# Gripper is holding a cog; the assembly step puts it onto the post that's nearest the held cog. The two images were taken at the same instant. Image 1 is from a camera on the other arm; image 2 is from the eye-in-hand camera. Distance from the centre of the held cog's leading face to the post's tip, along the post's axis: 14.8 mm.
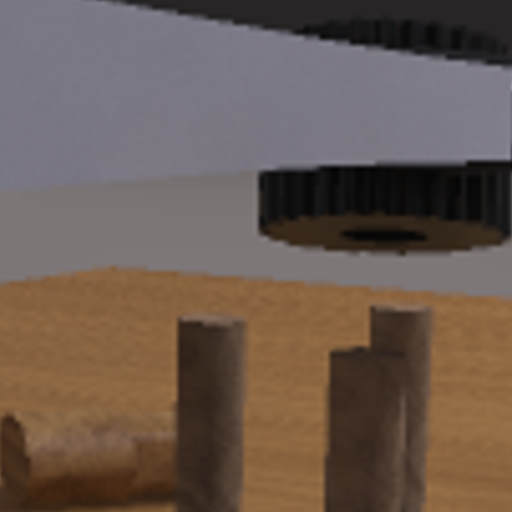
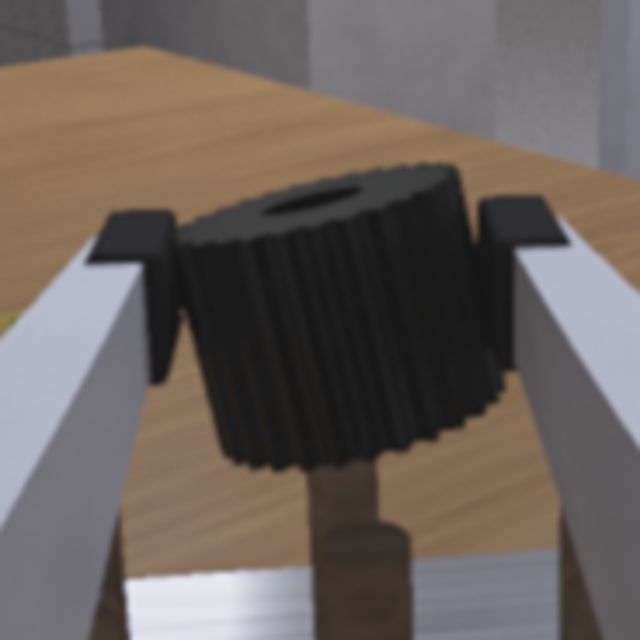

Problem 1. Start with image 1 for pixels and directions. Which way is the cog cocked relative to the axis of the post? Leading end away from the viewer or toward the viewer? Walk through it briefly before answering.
If it were straight, the cog would be seen about 86° from end-on
It's seen about 99° from end-on
Its tail end leans 99 - 86 = 13° away from the viewer, so its leading end points toward the viewer
Answer: Toward
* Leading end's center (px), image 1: [384, 235]
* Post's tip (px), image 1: [368, 353]
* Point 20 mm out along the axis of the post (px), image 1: [374, 194]
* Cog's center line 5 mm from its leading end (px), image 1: [385, 196]
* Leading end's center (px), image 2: [363, 412]
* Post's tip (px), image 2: [367, 542]
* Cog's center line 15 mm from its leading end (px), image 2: [330, 279]
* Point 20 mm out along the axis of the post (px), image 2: [361, 373]
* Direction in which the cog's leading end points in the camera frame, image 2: [0.23, 0.96, 0.15]
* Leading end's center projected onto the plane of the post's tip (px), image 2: [367, 534]
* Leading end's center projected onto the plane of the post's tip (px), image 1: [379, 352]
